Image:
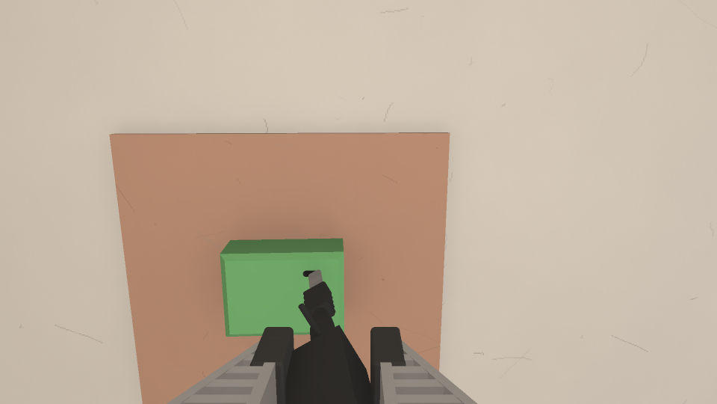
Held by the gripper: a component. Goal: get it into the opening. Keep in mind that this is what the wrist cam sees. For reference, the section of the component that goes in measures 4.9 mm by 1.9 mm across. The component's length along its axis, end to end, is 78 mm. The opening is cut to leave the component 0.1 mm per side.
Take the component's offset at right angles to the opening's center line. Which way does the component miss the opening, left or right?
right

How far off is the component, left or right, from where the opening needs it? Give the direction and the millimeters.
1.5 mm right

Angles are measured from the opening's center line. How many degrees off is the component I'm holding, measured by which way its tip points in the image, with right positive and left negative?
-6°

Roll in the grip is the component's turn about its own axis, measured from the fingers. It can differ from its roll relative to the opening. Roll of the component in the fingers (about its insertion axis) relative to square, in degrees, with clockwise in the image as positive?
-28°

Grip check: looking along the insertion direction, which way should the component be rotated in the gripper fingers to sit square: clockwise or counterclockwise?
Clockwise

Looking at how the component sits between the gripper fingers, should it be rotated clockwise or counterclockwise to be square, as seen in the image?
Clockwise

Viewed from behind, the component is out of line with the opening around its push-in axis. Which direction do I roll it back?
Clockwise

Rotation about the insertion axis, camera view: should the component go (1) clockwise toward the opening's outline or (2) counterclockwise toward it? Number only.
1
